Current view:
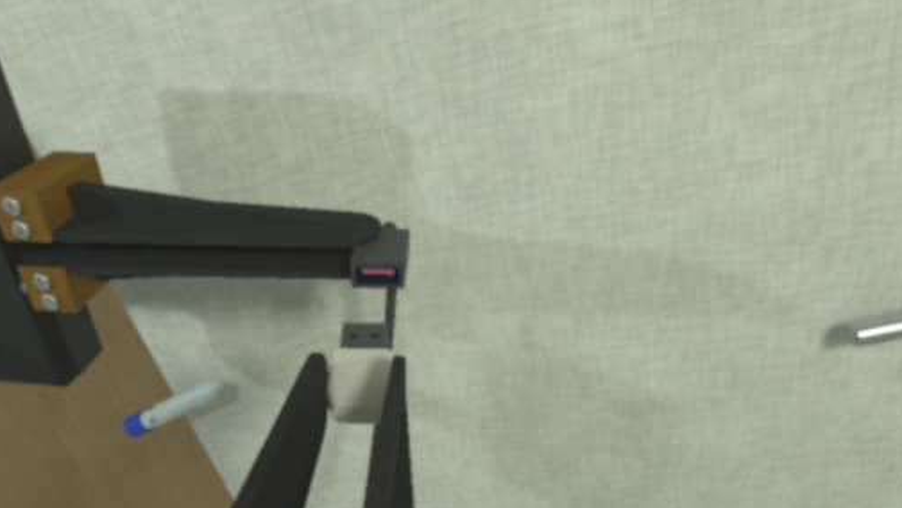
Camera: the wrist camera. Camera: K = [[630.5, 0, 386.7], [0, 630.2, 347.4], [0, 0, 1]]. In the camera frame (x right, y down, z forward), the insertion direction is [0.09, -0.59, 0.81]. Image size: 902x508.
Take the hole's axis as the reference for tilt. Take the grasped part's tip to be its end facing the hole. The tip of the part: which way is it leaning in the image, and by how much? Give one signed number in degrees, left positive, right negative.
4°
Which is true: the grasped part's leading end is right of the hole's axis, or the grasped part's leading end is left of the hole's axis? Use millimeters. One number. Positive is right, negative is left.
-0.2
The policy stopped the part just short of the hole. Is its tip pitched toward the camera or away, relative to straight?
Its tip is pitched toward the camera.
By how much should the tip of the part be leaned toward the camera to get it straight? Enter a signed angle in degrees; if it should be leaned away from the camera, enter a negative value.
-2°
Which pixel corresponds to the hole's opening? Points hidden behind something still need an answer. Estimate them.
(377, 275)
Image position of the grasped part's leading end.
(365, 329)
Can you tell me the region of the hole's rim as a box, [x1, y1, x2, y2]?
[356, 267, 398, 284]
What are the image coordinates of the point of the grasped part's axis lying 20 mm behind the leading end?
(361, 380)
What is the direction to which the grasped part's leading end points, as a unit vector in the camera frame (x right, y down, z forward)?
[0.02, -0.63, 0.77]
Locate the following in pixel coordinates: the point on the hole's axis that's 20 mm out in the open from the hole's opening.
(370, 311)
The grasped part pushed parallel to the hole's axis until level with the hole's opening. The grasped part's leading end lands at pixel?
(377, 275)
